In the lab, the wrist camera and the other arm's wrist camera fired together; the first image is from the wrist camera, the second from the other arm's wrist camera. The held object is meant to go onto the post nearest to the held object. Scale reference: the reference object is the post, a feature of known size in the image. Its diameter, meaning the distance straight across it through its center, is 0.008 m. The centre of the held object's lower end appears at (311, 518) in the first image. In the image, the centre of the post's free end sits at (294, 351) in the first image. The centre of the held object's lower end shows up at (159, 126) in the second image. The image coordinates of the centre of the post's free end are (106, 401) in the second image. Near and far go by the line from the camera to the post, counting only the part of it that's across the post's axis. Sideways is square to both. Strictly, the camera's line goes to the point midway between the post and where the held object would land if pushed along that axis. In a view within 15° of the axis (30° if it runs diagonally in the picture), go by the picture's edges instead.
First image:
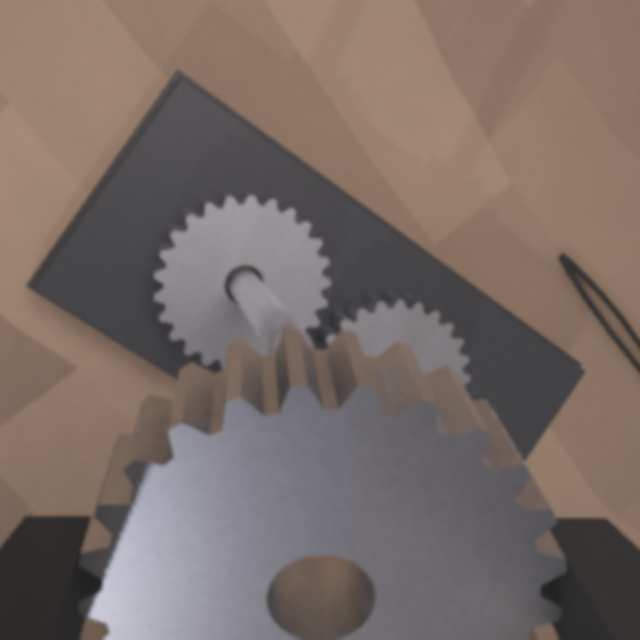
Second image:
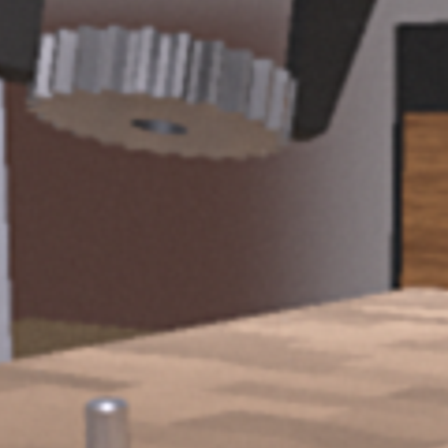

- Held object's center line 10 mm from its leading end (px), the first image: (320, 596)
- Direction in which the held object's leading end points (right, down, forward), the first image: [0.00, -0.27, 0.96]
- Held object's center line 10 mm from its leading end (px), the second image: (166, 71)
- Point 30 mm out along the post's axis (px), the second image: (103, 233)
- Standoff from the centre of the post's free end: 48.7 mm
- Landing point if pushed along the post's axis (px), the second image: (163, 396)
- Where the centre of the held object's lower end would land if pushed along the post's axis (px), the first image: (237, 362)

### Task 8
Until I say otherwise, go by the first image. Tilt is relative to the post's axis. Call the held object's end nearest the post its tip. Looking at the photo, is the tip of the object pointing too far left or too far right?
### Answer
It's pointing too far right.

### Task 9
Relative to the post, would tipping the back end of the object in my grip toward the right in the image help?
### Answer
Yes

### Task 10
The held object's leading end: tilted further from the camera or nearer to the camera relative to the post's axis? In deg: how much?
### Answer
3 degrees nearer
